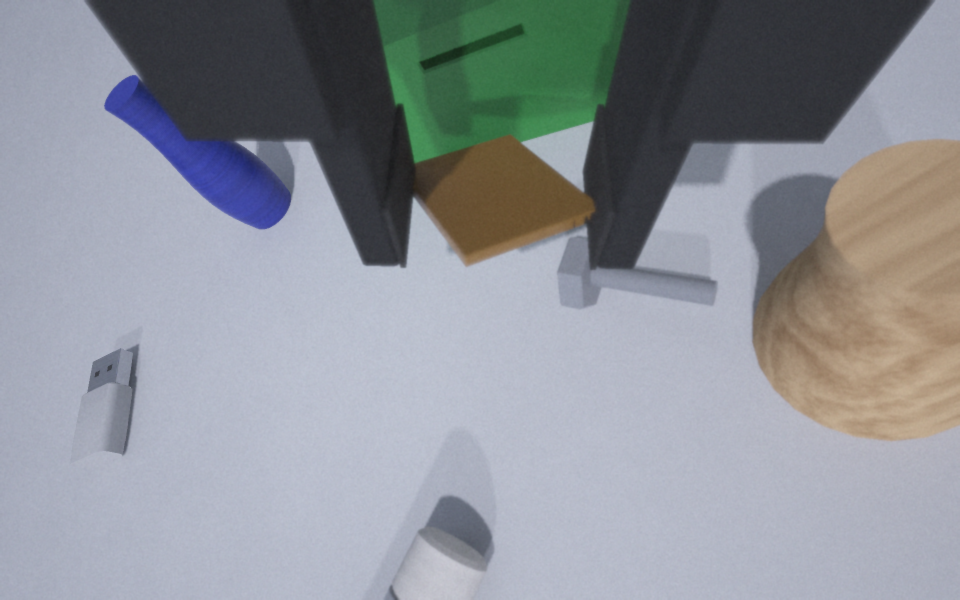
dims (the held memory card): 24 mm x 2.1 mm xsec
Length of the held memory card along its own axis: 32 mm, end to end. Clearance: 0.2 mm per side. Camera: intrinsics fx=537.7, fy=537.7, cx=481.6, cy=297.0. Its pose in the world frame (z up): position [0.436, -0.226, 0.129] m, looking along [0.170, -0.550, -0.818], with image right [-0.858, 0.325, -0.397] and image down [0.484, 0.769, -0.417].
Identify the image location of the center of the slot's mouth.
(470, 49)
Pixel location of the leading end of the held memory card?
(455, 155)
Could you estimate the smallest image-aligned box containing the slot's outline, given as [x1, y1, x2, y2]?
[418, 25, 524, 71]
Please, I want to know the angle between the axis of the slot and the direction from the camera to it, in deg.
39 degrees
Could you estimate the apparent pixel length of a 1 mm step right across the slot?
4.6
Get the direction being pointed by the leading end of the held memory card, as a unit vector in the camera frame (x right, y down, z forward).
[-0.42, -0.58, 0.70]
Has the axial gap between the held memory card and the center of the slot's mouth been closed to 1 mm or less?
No
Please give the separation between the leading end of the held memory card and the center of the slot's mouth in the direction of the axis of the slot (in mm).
29.3 mm
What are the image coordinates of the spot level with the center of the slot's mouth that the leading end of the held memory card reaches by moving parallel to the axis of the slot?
(460, 52)
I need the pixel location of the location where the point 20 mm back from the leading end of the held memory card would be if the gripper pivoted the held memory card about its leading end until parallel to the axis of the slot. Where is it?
(452, 241)
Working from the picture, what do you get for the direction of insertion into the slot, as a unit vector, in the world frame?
[-0.37, -0.93, 0.00]
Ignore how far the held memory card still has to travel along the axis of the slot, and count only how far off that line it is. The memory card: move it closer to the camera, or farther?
Closer
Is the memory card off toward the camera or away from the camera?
away from the camera
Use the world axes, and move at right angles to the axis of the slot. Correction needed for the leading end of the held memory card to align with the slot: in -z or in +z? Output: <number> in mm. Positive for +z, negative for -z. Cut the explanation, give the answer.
-0.3
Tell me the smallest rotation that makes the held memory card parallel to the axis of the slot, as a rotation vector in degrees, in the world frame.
[-9, 4, -33]
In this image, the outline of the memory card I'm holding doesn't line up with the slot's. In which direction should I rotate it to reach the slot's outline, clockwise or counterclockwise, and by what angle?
Counterclockwise, 23°.
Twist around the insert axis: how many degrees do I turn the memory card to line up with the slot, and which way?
23°, counterclockwise
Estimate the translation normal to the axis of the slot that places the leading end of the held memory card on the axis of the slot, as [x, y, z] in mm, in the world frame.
[-2.2, 0.8, -0.3]
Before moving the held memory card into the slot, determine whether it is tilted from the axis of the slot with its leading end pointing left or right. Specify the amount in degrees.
Left, 24 degrees
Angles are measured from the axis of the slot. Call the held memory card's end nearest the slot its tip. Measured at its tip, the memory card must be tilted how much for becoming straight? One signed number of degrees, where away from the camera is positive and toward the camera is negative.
-25°
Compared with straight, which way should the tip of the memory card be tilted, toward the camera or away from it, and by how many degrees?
Toward the camera, 25°
